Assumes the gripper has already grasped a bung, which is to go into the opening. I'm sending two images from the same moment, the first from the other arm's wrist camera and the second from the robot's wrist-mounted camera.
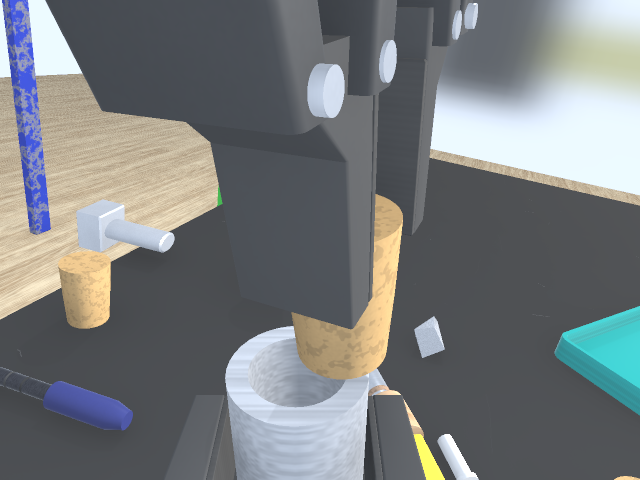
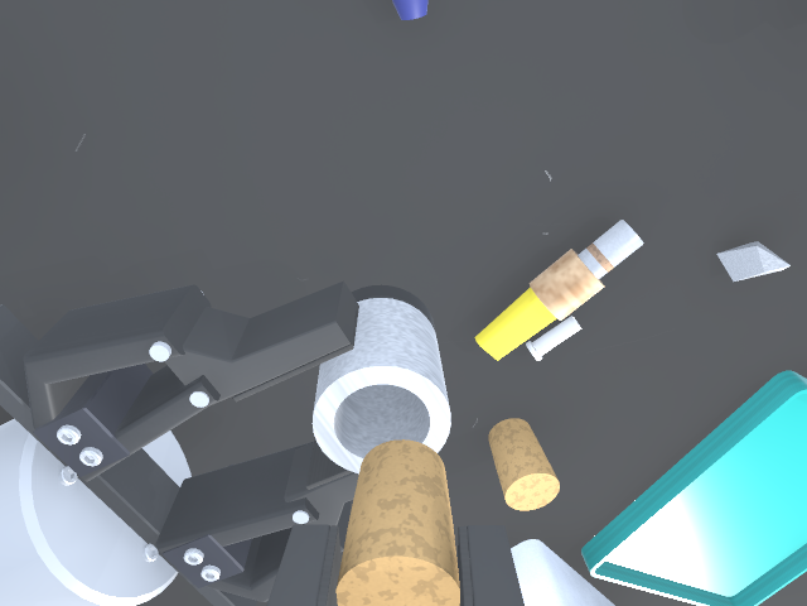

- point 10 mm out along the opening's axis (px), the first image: [296, 333]
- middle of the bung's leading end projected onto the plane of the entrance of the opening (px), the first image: [341, 369]
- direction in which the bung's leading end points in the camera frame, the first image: [0.03, 0.86, 0.50]
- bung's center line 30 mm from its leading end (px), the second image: [398, 588]
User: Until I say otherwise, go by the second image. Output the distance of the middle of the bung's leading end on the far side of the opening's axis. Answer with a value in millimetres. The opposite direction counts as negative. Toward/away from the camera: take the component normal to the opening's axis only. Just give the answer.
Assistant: 8.9
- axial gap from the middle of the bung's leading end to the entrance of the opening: 6.8 mm
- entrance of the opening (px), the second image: [382, 424]
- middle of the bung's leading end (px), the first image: [341, 345]
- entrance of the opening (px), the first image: [297, 369]
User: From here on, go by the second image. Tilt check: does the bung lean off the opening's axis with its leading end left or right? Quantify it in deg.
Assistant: right, 4 deg
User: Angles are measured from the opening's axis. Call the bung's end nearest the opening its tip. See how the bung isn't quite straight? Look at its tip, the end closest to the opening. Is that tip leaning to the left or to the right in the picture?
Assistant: Right
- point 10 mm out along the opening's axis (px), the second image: [382, 453]
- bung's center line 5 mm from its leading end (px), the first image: [341, 328]
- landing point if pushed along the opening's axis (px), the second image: [401, 452]
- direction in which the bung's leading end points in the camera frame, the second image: [0.02, -0.46, 0.89]
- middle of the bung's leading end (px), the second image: [402, 472]
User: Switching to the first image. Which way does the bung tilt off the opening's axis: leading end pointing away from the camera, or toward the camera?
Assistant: away
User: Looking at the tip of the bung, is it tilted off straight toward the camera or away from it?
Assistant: Away
